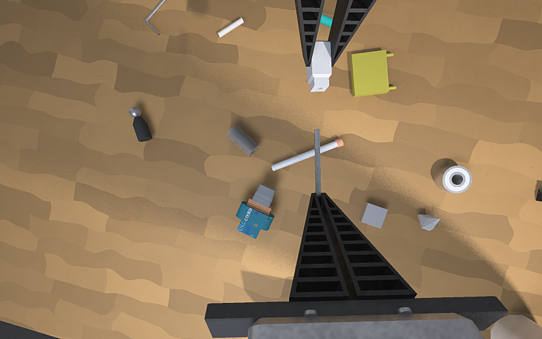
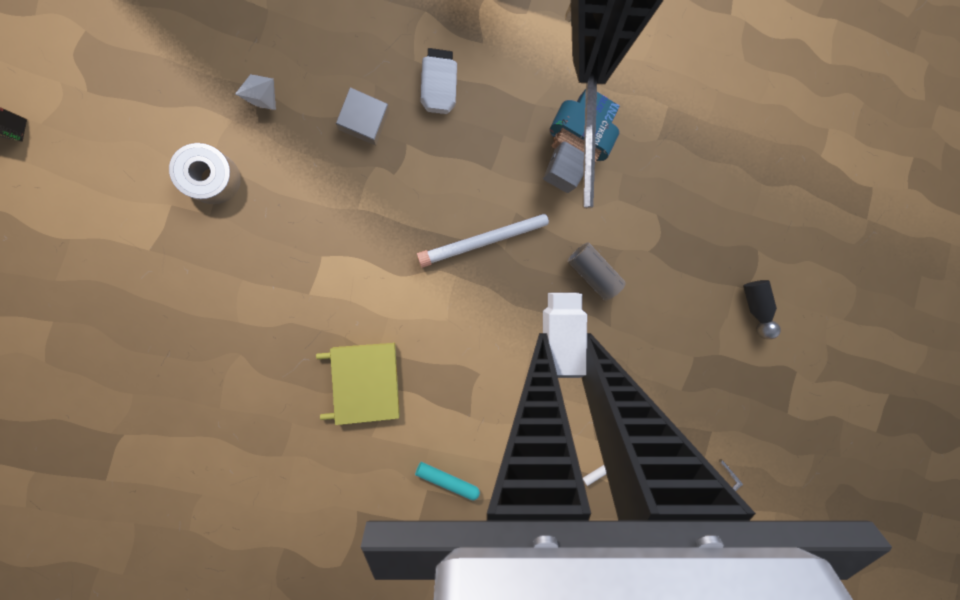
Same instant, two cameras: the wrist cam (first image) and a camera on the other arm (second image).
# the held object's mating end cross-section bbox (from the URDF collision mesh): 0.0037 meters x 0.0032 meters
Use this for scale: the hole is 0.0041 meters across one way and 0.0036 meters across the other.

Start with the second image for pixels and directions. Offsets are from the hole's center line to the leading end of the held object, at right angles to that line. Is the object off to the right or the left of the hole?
It's off to the right.
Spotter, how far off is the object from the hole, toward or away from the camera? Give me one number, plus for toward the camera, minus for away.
+7 mm
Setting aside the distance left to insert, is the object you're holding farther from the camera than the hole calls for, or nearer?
Nearer
